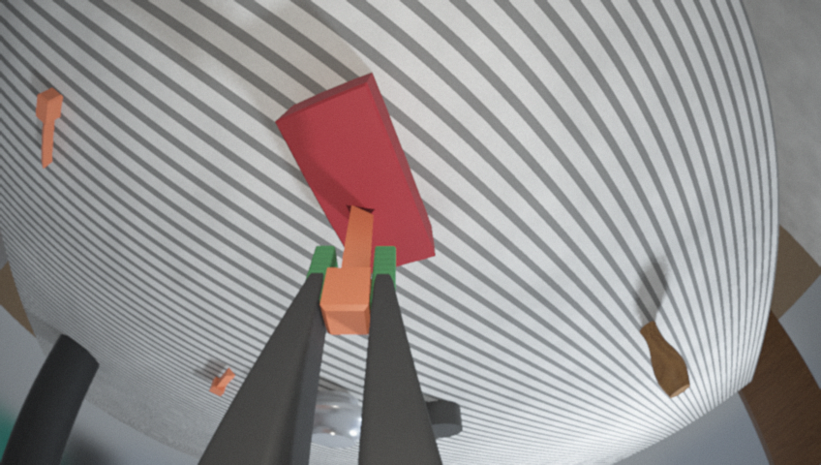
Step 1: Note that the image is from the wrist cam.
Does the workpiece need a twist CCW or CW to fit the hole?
It needs a 19.9° twist CCW.

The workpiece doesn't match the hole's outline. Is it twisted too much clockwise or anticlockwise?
clockwise

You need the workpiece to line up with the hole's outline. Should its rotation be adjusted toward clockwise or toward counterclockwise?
It should be adjusted toward counterclockwise.
